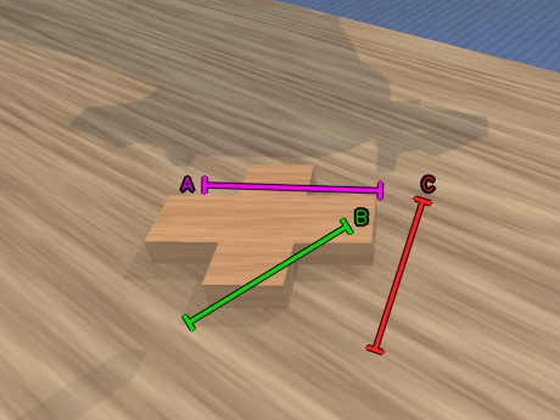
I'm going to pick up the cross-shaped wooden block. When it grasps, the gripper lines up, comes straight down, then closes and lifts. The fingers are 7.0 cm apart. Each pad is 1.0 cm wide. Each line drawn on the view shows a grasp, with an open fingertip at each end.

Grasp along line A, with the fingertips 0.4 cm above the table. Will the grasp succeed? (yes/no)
yes
